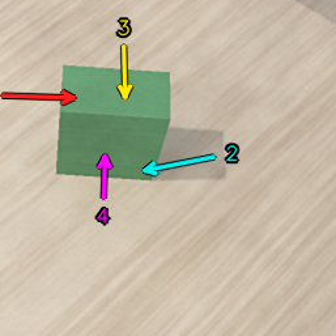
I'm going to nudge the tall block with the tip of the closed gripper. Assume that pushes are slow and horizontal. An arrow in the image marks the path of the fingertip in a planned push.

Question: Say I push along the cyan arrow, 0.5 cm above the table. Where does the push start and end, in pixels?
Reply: From [213, 156] to [144, 170]

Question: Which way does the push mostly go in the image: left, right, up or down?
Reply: left

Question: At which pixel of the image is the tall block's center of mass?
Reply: [109, 126]

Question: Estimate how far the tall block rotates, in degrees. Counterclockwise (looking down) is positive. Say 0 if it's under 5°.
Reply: -11
